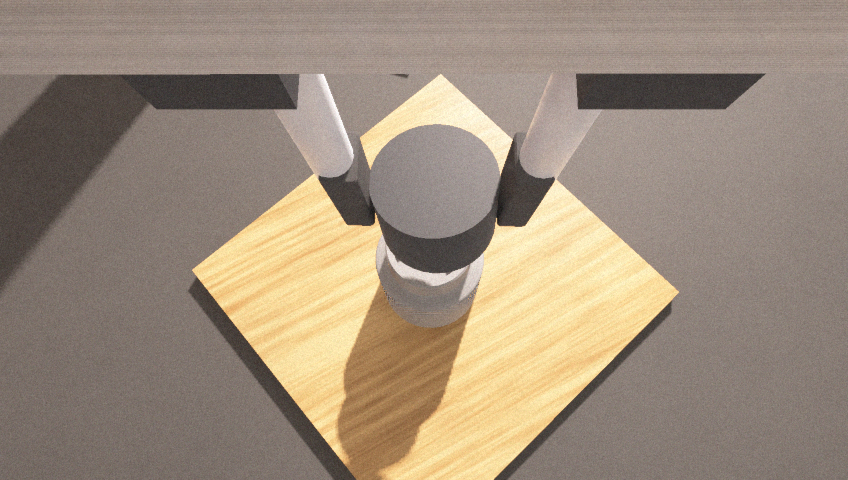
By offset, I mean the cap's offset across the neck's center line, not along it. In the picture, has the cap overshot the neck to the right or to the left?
It has overshot to the right.
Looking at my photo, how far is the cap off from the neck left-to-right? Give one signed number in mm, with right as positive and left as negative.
+3.2 mm
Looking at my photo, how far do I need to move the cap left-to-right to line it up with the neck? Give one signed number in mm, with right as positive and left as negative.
-3.2 mm
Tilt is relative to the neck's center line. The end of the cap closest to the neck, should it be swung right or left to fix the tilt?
It should be swung left.
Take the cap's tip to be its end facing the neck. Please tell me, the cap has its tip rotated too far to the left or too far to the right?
Too far to the right.
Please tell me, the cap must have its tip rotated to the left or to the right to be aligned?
To the left.
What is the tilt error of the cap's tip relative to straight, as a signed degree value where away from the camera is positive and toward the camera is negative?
-5°
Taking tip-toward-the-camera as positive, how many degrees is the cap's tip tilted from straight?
5 degrees
